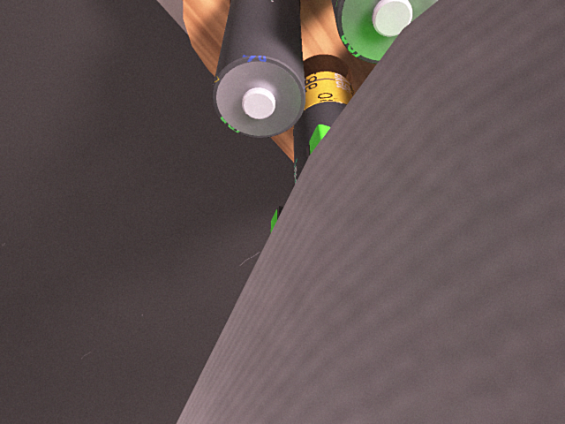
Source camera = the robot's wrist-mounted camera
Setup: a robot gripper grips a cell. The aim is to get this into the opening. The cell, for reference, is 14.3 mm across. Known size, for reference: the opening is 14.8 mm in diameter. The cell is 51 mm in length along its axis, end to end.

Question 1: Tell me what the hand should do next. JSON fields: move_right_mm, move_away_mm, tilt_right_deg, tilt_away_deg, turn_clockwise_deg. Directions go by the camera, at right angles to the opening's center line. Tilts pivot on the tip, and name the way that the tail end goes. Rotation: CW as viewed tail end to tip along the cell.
{"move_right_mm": 0.0, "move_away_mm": 0.0, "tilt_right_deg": 0, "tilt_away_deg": 0, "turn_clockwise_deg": 0}
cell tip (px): [323, 99]
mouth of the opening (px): [321, 83]
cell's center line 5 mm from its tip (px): [324, 112]
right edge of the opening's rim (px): [352, 78]
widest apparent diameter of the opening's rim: 62 px
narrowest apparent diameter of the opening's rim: 55 px
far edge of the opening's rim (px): [324, 109]
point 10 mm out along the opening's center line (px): [324, 106]
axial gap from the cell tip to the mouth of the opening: 7.0 mm
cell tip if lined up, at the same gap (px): [323, 99]
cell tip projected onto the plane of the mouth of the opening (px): [321, 83]
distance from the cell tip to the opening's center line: 0.0 mm
